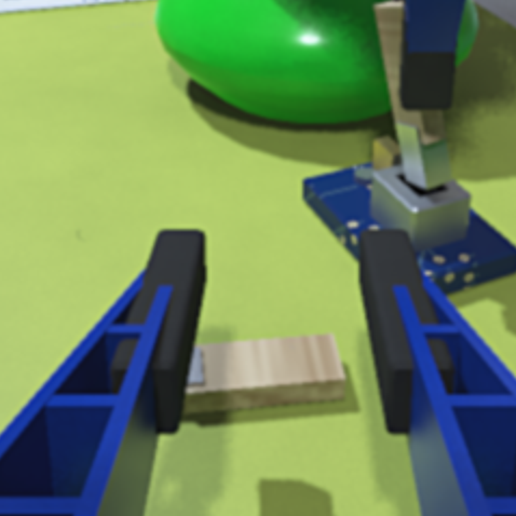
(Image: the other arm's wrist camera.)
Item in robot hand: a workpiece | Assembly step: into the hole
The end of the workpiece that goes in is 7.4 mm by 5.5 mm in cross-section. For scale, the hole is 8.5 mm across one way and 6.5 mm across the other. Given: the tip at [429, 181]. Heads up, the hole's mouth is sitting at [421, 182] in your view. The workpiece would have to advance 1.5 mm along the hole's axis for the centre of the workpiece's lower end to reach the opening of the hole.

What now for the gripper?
Tilt the workpiece's rear end 15 deg to the right and 12 deg nearer to the camera, pivoting on its tip. Shift the workpiece 1.3 mm to the left and 1.6 mm further from the camera. Then slide it straight in.
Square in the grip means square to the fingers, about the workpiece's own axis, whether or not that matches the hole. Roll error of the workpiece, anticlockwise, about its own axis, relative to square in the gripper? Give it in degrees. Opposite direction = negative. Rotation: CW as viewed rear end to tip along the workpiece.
26
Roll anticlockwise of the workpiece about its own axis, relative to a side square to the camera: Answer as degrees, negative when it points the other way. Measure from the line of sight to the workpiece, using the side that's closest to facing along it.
28
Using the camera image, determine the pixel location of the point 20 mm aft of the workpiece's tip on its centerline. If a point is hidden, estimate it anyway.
[410, 76]
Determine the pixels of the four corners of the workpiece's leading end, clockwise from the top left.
[406, 181], [431, 173], [452, 180], [426, 189]
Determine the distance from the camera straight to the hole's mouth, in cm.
16.0 cm
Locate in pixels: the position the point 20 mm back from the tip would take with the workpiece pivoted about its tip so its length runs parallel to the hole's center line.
[440, 83]
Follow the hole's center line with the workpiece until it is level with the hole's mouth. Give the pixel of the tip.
[428, 187]
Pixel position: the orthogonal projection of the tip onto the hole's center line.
[422, 175]
